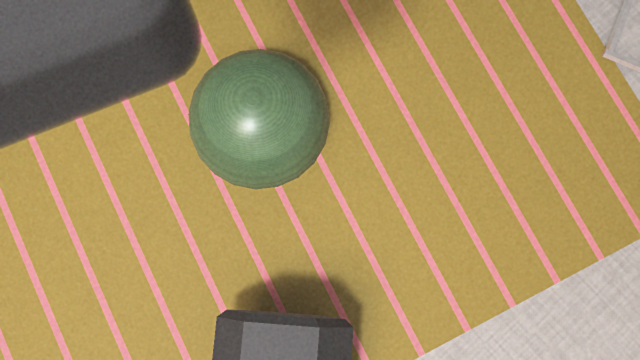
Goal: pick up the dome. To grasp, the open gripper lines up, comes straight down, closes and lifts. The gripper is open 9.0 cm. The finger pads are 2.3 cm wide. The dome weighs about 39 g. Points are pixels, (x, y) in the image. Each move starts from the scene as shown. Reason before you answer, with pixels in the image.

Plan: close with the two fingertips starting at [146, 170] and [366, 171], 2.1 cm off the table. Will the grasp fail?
Way in: clear.
The fingers overlap it by 0.6 cm from their tips.
They meet a corner or a slope.
That's too steep for friction to hold.
Answer: Yes

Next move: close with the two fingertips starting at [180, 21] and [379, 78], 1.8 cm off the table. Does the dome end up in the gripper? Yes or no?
Way in: clear.
The fingers overlap it by 0.9 cm from their tips.
They meet a corner or a slope.
That's too steep for friction to hold.
Answer: No
